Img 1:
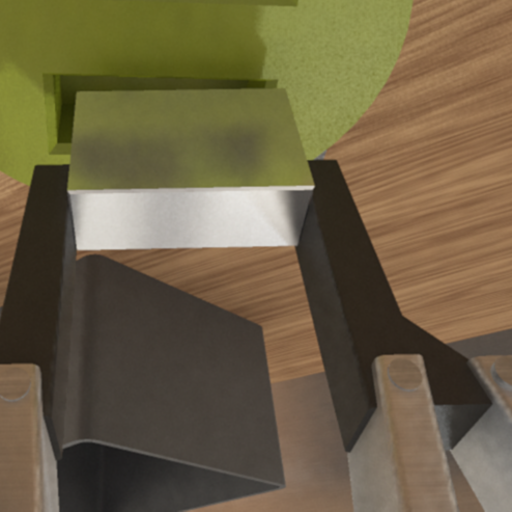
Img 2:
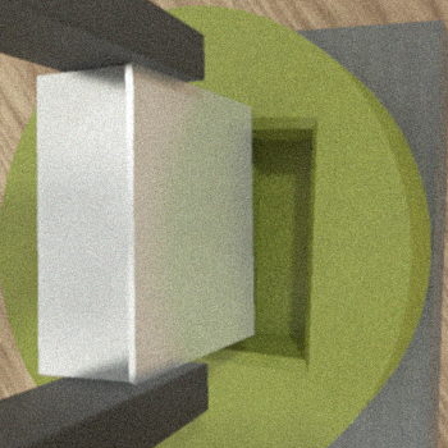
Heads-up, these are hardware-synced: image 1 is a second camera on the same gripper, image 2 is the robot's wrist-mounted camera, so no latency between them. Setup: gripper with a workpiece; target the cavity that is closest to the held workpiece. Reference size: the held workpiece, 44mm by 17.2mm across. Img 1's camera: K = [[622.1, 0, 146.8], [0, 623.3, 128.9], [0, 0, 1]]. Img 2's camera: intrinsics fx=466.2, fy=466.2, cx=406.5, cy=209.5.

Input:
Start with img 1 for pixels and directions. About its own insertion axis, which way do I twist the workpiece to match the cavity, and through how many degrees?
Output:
Clockwise, through 3 degrees.

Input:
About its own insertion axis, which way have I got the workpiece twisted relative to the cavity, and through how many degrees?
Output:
Counterclockwise, through 3 degrees.

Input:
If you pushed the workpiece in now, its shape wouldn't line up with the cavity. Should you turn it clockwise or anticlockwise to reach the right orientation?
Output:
Turn it clockwise.

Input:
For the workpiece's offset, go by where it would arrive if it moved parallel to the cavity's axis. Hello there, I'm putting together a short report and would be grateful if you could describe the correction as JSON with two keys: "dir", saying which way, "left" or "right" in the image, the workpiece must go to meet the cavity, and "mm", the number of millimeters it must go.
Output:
{"dir": "left", "mm": 5}

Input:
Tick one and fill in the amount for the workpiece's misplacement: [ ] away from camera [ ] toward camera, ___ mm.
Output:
Toward camera, 5 mm

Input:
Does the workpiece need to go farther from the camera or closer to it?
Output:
Farther from the camera, by 5 mm.
